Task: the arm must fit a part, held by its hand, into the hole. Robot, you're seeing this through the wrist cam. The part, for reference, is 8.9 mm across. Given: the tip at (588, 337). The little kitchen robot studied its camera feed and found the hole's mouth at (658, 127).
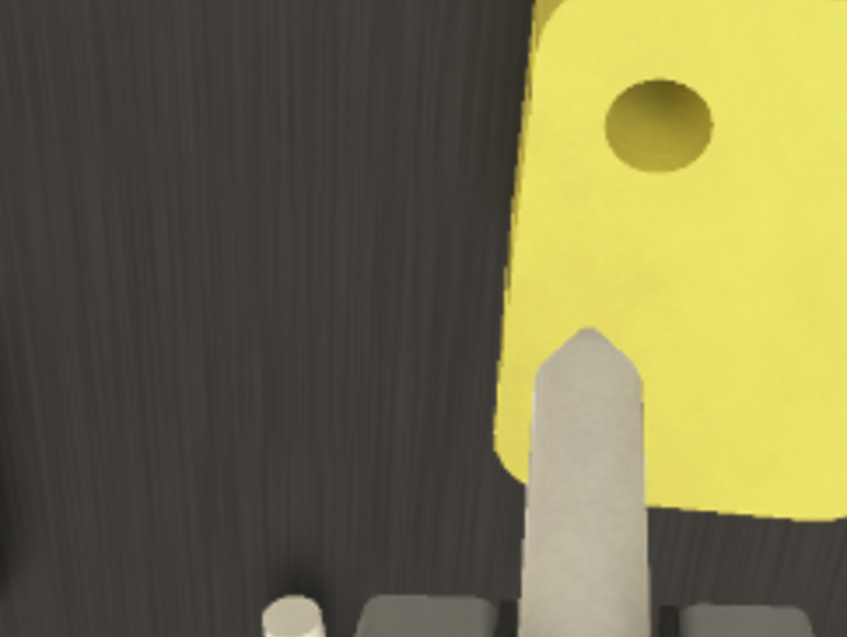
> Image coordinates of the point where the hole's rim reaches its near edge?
(659, 79)
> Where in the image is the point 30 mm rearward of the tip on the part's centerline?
(585, 558)
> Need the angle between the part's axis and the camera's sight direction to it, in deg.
32°
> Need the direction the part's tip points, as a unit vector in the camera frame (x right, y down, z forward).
[-0.01, -0.58, 0.81]
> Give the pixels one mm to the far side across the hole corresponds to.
8.6
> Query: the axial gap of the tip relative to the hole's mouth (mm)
35.0 mm
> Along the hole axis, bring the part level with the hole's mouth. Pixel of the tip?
(592, 119)
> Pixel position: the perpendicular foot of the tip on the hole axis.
(666, 346)
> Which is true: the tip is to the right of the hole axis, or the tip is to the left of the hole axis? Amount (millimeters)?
Left, 6.6 mm
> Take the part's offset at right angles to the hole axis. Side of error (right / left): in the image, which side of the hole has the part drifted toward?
Left
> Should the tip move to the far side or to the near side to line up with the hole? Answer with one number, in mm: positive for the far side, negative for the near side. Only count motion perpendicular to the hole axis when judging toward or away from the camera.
1.0
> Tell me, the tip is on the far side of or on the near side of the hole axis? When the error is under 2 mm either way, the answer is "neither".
neither
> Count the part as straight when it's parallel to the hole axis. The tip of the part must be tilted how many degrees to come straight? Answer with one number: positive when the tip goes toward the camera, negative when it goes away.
+7°
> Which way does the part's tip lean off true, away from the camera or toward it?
Away
